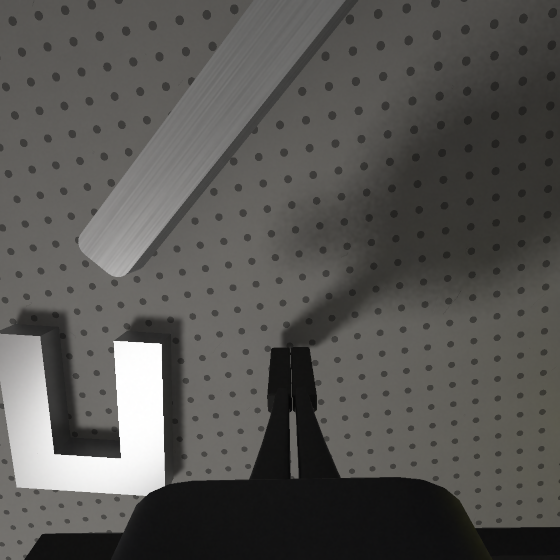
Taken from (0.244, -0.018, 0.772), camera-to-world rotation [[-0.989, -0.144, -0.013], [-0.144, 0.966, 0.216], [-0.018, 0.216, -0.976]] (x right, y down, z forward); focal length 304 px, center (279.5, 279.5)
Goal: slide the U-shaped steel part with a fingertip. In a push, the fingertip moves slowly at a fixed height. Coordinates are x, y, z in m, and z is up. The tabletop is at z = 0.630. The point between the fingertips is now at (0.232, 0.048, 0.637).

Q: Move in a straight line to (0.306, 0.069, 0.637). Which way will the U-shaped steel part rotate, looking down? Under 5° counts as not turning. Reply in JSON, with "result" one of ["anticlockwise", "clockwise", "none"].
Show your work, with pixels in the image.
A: The push goes from (290, 354) to (136, 374).
In the image, it goes mostly left.
The center of mass is at (92, 421).
The push's line passes above the center of mass.
Pushing left, above the center of mass, turns it counterclockwise.
Answer: {"result": "anticlockwise"}

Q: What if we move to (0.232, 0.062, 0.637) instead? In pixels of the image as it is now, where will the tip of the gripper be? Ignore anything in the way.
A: (285, 382)

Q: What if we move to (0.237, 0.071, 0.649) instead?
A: (273, 411)
